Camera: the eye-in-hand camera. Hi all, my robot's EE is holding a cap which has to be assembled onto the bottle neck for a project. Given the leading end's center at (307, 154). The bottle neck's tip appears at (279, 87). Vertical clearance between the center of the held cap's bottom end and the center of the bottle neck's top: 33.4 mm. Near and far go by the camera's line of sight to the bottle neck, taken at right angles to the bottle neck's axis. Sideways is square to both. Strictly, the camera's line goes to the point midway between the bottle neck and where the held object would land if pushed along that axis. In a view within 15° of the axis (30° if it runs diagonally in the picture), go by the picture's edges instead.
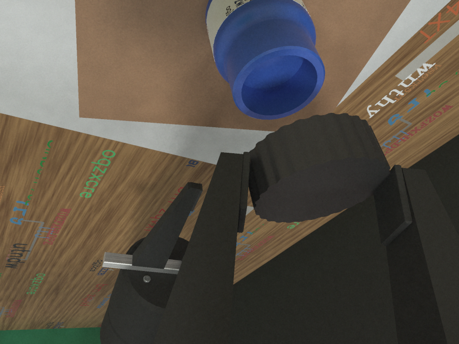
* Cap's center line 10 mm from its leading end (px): (316, 181)
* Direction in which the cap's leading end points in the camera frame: [-0.19, -0.86, 0.48]
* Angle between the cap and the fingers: 16.0°
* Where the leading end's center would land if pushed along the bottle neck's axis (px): (280, 84)
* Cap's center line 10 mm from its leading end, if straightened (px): (317, 180)
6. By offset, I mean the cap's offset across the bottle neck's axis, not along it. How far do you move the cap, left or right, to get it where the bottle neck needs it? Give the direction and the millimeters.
1 mm left
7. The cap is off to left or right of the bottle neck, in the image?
Right
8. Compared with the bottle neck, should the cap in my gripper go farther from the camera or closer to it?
It should go farther from the camera.
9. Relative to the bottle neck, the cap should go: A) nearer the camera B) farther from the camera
B
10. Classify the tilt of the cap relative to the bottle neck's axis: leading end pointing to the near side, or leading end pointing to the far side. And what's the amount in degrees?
5.3° to the near side
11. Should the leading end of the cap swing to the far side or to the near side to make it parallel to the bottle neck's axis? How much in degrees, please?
5.3° to the far side
